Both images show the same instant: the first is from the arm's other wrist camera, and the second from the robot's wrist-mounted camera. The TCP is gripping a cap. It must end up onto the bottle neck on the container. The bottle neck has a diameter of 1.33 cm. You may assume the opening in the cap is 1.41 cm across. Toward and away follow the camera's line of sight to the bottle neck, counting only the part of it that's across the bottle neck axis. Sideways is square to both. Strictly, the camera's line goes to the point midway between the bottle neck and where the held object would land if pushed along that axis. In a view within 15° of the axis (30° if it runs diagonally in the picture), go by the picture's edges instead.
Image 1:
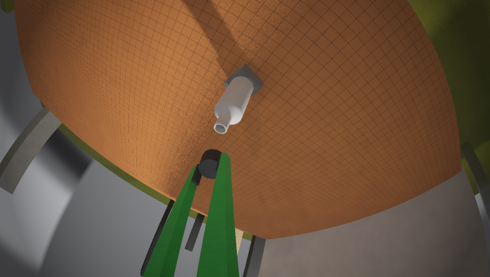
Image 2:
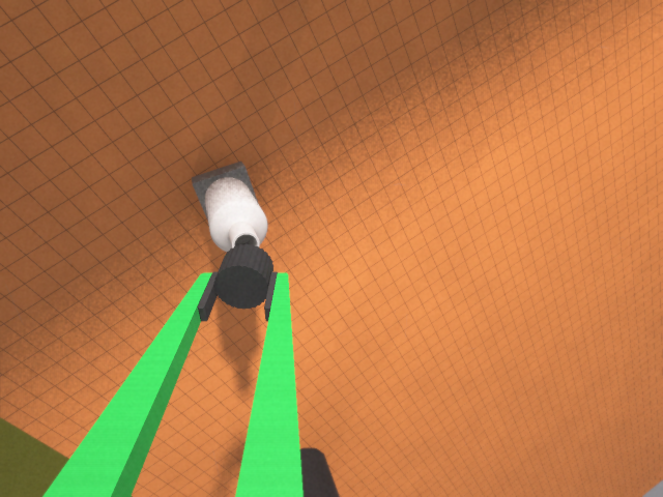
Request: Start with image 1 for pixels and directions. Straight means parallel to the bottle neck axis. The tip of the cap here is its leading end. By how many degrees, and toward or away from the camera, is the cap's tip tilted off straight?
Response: 20 degrees, away from the camera.
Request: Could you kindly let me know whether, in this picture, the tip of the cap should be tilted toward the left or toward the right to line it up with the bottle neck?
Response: The tip should be tilted toward the right.
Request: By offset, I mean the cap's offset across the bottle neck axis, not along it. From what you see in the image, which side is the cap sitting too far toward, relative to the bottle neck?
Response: The right
